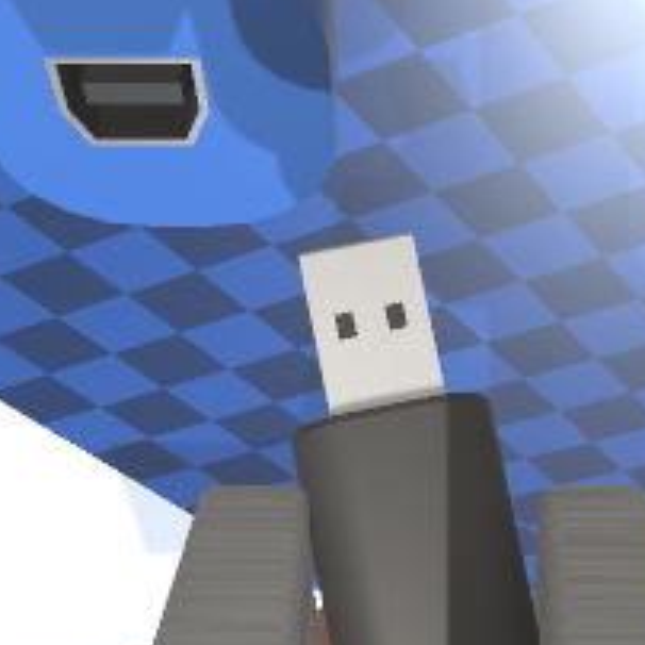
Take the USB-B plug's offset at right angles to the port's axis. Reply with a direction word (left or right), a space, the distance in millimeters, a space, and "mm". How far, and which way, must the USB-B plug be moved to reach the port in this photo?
left 16 mm
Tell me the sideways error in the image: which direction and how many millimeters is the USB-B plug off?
Right, 16 mm
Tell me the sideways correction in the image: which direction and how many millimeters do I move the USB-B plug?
Left, 16 mm
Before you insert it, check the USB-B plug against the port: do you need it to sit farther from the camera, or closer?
Closer
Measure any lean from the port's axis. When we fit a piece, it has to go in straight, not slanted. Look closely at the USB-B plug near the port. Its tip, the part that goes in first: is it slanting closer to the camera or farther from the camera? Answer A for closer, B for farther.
A
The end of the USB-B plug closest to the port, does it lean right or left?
It leans left.
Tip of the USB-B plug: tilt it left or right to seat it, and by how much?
Right by 14°
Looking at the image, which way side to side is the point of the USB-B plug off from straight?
Left
